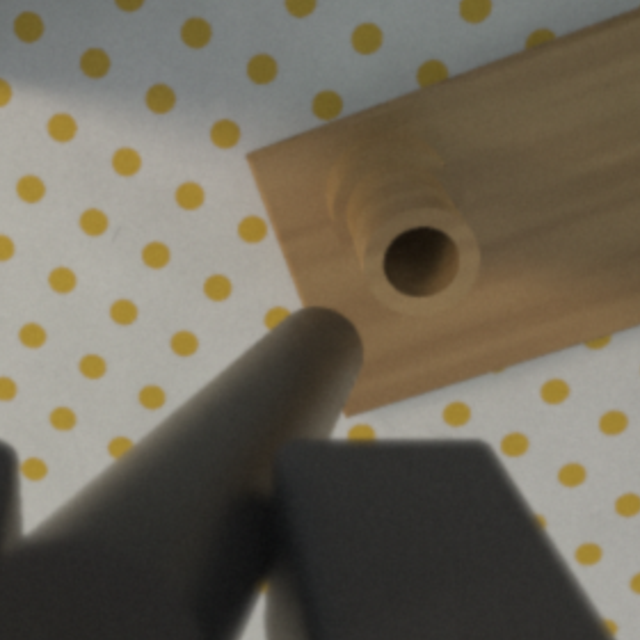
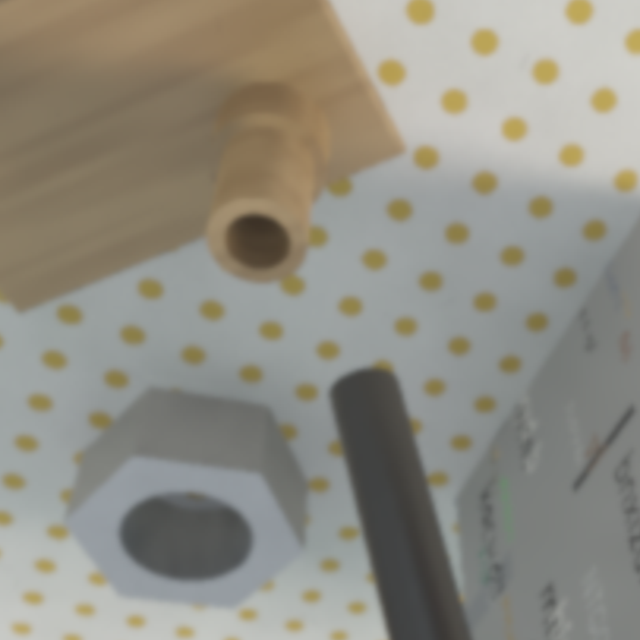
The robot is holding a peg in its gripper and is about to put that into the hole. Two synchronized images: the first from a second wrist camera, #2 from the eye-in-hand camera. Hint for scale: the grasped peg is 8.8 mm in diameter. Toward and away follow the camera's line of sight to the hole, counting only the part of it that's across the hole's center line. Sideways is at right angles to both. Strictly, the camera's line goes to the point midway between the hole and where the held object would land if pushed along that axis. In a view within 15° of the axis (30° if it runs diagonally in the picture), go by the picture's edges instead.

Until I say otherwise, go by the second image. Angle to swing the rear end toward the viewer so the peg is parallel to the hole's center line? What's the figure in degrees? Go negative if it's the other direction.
13
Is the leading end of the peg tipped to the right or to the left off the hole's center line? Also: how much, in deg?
left, 13°
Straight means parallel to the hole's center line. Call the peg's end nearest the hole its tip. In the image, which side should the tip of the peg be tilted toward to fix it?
Right
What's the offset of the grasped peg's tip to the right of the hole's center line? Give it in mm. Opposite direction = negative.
15
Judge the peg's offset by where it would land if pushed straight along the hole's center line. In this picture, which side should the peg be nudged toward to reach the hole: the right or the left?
It should be nudged toward the left.
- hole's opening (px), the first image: x=421, y=262
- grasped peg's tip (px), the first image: x=316, y=352
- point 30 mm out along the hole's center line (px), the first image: x=470, y=365
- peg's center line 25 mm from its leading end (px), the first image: x=277, y=403
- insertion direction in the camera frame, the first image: [0.08, -0.34, 0.94]
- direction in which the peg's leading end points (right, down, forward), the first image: [0.26, -0.08, 0.96]
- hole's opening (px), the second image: x=257, y=241
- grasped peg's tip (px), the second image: x=364, y=390
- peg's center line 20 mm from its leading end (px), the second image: x=400, y=527
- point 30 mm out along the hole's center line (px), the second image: x=238, y=372
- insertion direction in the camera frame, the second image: [-0.12, -0.67, 0.74]
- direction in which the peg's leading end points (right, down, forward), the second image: [-0.30, -0.81, 0.51]
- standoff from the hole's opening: 32 mm
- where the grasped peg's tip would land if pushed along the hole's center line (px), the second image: x=366, y=248
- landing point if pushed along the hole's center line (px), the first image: x=298, y=244
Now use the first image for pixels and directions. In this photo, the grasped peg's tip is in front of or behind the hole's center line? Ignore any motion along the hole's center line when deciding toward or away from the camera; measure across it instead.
in front
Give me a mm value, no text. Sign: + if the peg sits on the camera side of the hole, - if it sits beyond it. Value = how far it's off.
7
